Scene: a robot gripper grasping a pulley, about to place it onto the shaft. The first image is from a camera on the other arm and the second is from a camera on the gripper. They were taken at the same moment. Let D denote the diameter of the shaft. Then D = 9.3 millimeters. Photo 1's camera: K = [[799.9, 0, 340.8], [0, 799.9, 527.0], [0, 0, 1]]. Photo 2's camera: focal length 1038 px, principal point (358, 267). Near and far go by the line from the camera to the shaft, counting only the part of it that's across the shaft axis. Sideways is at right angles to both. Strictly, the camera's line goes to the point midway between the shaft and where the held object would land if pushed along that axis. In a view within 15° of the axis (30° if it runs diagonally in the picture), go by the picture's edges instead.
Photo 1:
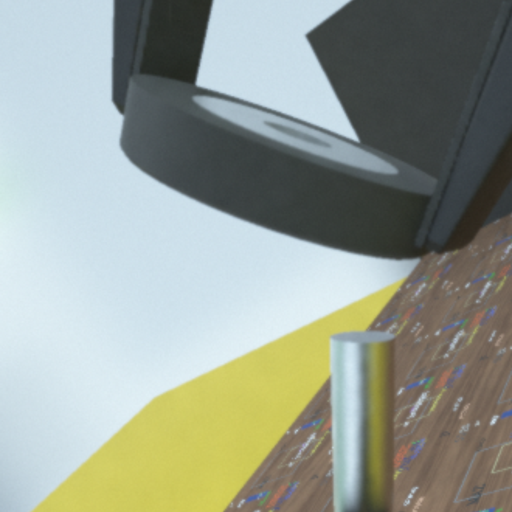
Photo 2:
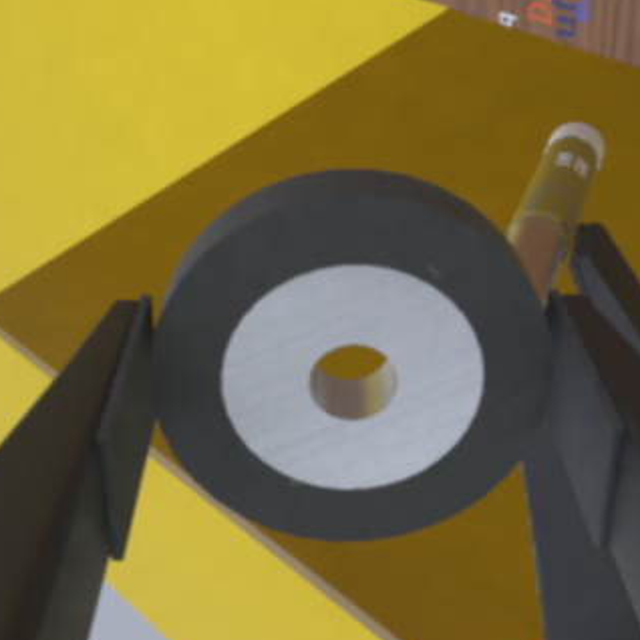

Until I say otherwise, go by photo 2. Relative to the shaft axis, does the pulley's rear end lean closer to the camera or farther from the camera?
closer

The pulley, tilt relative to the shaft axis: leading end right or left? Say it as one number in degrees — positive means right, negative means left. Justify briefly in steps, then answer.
Leading end at (350, 344)
10 mm back along its center line: (353, 387)
If it were straight, that would be at (322, 386)
The difference has a component of 28.1 px right
At about 8.66 px/mm, that's 28.1 / 8.66 = 3.2 mm
Its rear end leans asin(3.2 / 10) = 19° that way, so its leading end points left
=> -19
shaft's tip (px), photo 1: (362, 336)
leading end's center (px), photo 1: (280, 199)
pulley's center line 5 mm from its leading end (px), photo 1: (290, 164)
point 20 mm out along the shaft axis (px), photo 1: (361, 184)
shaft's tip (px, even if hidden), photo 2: (498, 336)
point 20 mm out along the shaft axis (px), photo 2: (466, 416)
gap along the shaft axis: 18.2 mm
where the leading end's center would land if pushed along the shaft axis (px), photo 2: (392, 280)
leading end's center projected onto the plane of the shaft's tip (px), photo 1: (286, 324)

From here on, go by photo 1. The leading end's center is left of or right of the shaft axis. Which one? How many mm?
left, 11.4 mm
